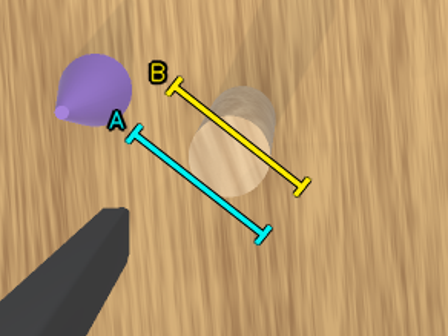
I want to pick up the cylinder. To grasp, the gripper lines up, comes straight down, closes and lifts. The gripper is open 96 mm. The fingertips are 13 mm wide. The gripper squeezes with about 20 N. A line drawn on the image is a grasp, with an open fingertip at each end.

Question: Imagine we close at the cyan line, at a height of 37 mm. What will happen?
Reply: The fingers miss it, and close on air.
